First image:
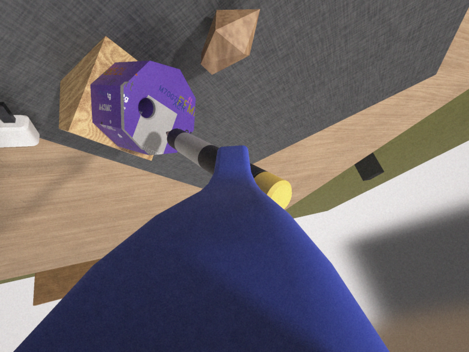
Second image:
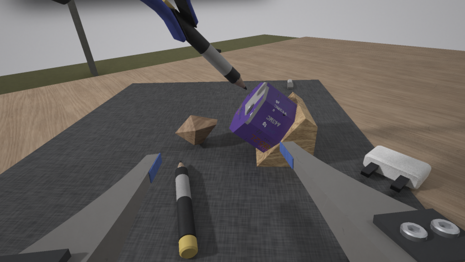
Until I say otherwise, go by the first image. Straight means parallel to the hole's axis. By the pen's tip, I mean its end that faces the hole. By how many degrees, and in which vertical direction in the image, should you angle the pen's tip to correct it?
6° down
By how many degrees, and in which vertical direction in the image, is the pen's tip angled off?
6° up
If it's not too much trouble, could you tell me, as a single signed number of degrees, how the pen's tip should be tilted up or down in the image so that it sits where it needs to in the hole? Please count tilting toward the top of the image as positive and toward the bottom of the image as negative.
-6°
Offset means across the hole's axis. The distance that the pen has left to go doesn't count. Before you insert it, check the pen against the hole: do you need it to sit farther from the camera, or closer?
Closer
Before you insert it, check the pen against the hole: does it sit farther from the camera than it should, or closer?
Farther
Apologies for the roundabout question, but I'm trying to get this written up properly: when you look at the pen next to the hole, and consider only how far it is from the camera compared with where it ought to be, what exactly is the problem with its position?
It's too far from the camera
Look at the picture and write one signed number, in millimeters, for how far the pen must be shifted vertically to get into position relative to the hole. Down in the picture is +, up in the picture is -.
-12 mm
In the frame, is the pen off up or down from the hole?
down
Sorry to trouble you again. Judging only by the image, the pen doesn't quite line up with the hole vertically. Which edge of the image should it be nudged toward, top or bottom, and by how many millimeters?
Top, 12 mm
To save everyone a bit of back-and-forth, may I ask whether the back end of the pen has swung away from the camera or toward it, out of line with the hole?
Toward
